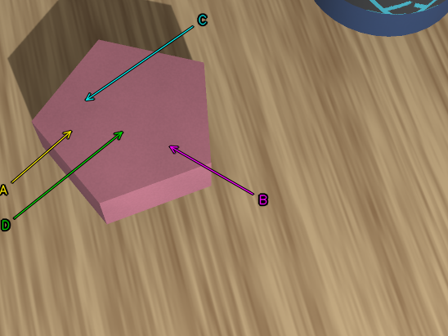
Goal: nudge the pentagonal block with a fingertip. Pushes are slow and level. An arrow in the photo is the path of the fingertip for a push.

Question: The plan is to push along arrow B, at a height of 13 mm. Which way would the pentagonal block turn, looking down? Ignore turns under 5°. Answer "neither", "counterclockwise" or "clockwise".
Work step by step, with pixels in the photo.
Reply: The push goes from (252, 194) to (170, 146).
In the photo, it goes mostly left.
The center of mass is at (131, 128). Projected to the push's height, it's at (130, 124).
The push's line passes through the center of mass.
Pushing left, through the center of mass, slides it with almost no turn.
Answer: neither
